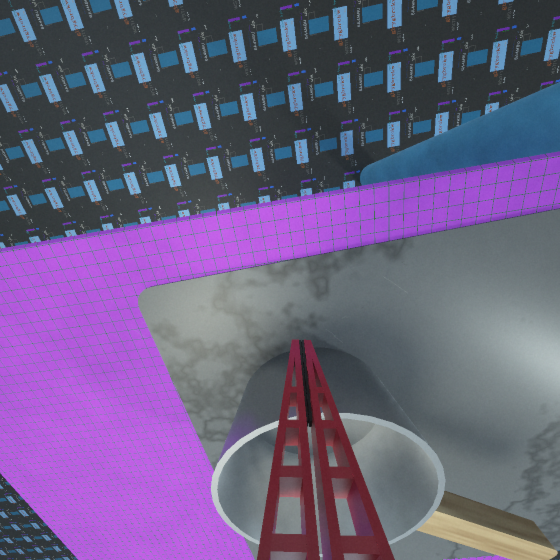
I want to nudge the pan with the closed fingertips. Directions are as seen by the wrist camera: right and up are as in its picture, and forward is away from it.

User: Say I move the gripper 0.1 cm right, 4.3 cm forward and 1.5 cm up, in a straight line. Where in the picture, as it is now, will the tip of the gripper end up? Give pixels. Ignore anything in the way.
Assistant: [296, 303]

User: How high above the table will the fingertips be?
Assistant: -0.8 cm

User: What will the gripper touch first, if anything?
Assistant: The table
